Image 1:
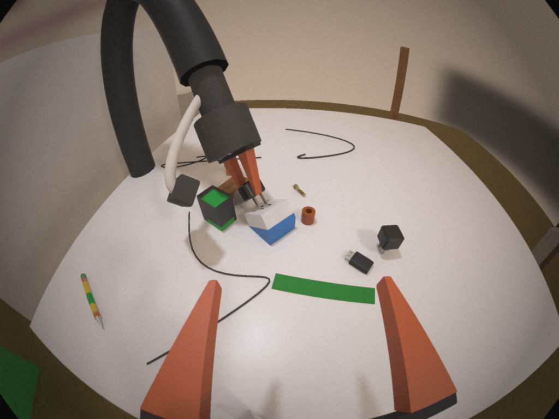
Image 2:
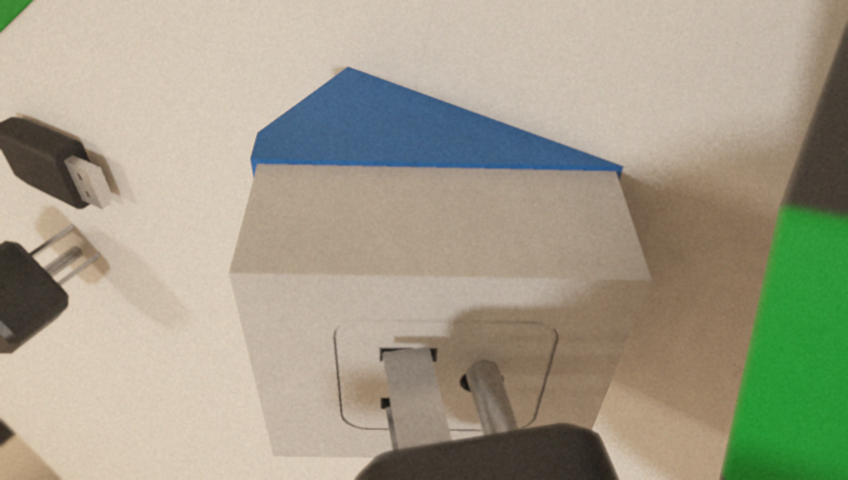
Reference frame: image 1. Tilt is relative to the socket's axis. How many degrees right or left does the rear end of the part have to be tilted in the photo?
7° right.

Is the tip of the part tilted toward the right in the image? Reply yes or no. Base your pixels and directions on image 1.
yes

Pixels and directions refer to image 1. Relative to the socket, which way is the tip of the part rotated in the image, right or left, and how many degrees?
Right, 7 degrees

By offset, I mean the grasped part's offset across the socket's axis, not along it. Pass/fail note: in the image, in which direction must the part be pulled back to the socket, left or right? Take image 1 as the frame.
Right

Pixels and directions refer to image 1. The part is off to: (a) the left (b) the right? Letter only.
a

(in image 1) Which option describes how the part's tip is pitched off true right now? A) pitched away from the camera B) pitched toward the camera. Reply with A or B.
B

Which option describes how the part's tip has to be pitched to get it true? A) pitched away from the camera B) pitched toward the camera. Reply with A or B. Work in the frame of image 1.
A

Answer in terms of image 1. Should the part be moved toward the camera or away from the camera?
away from the camera

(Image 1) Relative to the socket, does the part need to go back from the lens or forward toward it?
Back from the lens, 2.1 mm.
